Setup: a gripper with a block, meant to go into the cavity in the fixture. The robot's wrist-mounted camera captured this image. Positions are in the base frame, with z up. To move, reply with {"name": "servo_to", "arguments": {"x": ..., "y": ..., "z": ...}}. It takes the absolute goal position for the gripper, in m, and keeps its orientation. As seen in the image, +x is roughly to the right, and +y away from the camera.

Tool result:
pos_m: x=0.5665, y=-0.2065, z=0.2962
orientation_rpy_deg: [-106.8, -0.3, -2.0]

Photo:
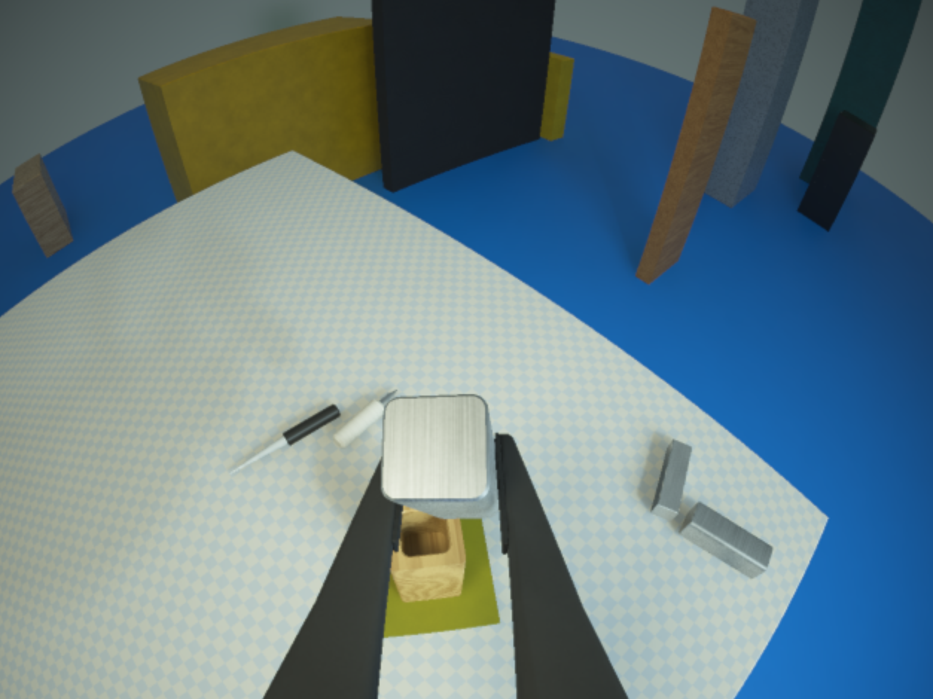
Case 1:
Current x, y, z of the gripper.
x=0.5665, y=-0.2065, z=0.2962
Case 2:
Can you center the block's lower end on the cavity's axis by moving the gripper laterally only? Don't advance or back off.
{"name": "servo_to", "arguments": {"x": 0.5495, "y": -0.1932, "z": 0.2962}}
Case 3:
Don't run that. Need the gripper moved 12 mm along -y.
{"name": "servo_to", "arguments": {"x": 0.5665, "y": -0.2185, "z": 0.2962}}
